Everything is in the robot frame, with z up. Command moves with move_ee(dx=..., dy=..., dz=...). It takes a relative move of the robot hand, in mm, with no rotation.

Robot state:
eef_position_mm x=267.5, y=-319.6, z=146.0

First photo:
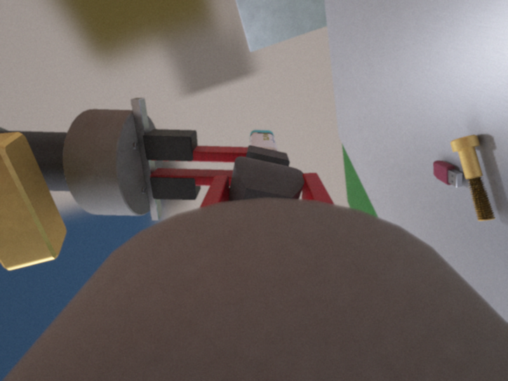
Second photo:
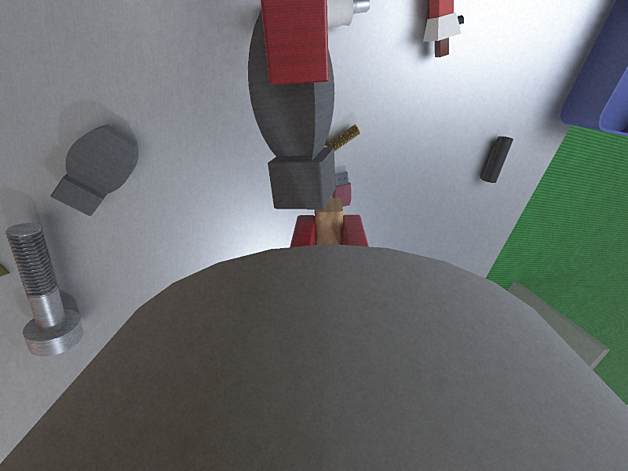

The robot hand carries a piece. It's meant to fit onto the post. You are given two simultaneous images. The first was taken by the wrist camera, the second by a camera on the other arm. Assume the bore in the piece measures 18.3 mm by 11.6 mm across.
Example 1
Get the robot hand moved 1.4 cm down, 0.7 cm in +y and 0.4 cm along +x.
move_ee(dx=4.0, dy=7.0, dz=-14.0)
